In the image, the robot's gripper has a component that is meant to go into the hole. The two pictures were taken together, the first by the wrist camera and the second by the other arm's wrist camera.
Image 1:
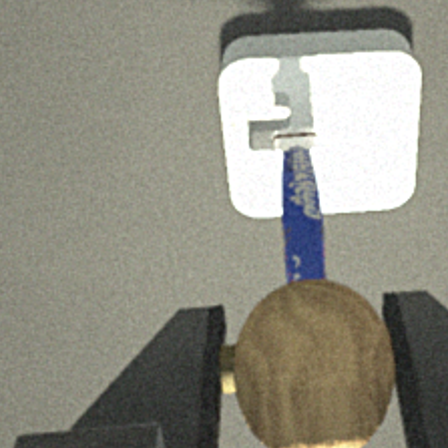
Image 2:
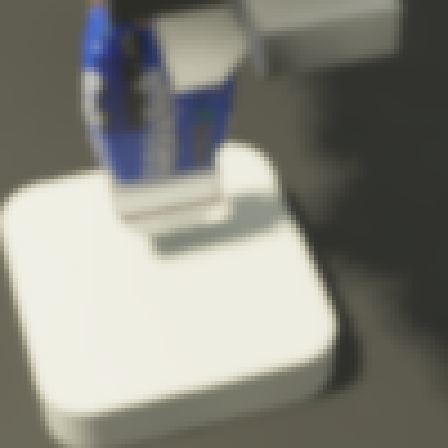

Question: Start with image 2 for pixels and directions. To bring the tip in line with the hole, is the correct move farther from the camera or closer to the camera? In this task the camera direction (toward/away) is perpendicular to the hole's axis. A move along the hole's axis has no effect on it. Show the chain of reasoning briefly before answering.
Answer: Image 2: tip at (163, 210), hole at (177, 202)
Image 1: tip at (295, 149), hole at (267, 122)
Let g be the gap along the axis, d the offset away from image 2's camera, and s the offset to the right in image 2
s ≈ -2.4 mm
In image 2 it looks -1.1 mm out along the axis: 0.65 g + 0.76 d + 0.01 s = -1.1
In image 1 it looks 6.5 mm across the axis (right is positive): -0.99 d + 0.14 s = 6.5
Solving: g = 6.4 mm, d = -6.9 mm
Answer: farther

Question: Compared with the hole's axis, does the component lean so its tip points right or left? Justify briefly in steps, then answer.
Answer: Tip at (163, 210)
30 mm back along its center line: (160, 78)
If it were straight, that would be at (154, 76)
The difference has a component of 5.7 px right
At about 6.86 px/mm, that's 5.7 / 6.86 = 0.8 mm
Its back end leans asin(0.8 / 30) = 2° that way, so its tip points left
Answer: left

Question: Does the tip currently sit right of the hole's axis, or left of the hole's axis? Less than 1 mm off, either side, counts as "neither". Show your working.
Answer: Tip at (163, 210), hole at (177, 202)
Gap along the axis ≈ 6.4 mm
Pushed straight in, it lands at (165, 234)
Its miss has a component of 14.1 px left
Scale that way ≈ 5.96 px/mm
Offset = 14.1 / 5.96 = 2.4 mm
Answer: left

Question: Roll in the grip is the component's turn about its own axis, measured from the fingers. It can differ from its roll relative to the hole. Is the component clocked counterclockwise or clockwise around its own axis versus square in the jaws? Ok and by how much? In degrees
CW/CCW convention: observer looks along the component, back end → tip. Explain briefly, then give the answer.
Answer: Across its tip, its midline runs from (126, 217) to (201, 202)
Square in the fingers, that would run from (126, 217) to (201, 202)
So it's rolled about 0°
Answer: 0°
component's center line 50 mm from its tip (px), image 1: (310, 327)
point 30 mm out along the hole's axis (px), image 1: (267, 208)
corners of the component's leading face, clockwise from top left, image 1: (277, 128), (311, 126), (313, 170), (280, 172)
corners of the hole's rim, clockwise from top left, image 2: (121, 190), (217, 169), (234, 214), (136, 237)
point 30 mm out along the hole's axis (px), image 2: (170, 74)
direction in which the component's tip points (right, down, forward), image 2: [-0.04, 0.71, 0.71]
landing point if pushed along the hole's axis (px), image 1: (294, 133)
